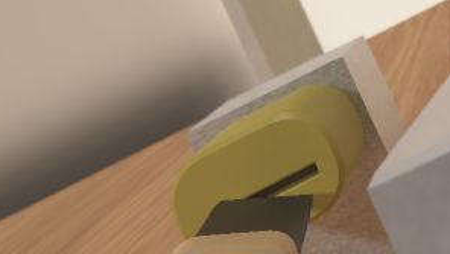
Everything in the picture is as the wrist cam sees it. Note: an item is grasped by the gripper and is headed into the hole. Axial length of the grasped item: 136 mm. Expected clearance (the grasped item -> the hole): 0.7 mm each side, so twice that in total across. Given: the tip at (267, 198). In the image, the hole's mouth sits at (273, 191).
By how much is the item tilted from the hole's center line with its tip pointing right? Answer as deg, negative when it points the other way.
-7.7
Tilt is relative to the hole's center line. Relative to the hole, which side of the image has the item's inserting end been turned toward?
Left
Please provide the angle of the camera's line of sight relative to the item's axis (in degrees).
14.9°
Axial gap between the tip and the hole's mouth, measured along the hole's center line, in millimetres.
5.1 mm
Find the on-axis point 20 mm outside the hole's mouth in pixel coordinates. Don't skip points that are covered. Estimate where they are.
(249, 222)
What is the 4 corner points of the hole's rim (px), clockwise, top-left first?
(225, 208), (314, 163), (319, 174), (230, 219)
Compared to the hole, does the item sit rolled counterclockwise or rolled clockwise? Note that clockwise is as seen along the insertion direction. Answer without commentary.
clockwise
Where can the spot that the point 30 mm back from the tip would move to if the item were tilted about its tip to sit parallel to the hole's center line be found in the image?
(228, 250)
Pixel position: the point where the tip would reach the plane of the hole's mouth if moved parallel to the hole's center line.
(273, 191)
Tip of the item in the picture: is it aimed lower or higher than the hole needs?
lower
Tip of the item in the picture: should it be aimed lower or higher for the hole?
higher
